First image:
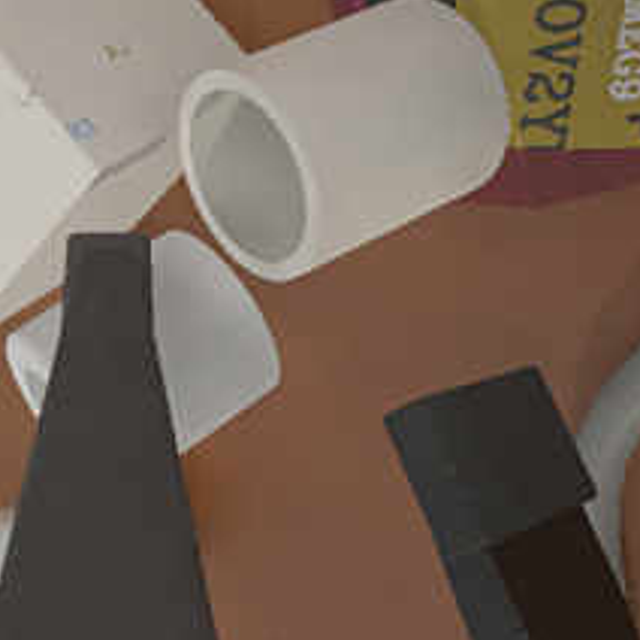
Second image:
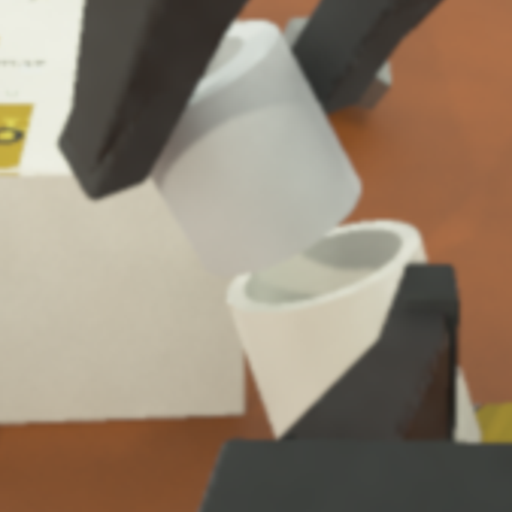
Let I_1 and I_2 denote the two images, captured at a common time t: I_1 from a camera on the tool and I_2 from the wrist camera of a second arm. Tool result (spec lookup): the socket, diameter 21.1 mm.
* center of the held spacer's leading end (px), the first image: (218, 310)
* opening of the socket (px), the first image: (245, 177)
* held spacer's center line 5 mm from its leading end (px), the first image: (182, 335)
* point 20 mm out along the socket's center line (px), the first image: (100, 241)
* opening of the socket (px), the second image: (323, 264)
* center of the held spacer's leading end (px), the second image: (281, 222)
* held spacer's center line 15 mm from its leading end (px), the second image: (221, 115)
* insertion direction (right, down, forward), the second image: [0.27, 0.92, 0.30]
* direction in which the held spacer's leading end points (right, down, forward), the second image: [0.40, 0.82, 0.40]
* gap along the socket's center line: 10.9 mm
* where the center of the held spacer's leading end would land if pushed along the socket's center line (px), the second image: (309, 304)
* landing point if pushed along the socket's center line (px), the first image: (293, 273)
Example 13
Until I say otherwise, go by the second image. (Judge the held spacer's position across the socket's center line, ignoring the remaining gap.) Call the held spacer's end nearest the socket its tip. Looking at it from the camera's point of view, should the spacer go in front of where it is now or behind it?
behind
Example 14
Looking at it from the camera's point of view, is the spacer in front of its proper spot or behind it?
front
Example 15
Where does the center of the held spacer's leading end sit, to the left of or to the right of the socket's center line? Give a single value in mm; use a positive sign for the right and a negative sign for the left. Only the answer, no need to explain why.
-3.2
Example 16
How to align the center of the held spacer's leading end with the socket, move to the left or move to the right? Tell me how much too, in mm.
right, 3.2 mm
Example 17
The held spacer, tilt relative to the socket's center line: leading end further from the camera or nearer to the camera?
further
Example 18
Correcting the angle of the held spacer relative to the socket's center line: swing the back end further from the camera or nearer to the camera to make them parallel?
further
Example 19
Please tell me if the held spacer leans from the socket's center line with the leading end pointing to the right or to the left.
right
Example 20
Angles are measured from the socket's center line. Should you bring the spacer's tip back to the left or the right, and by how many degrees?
The left, 10°
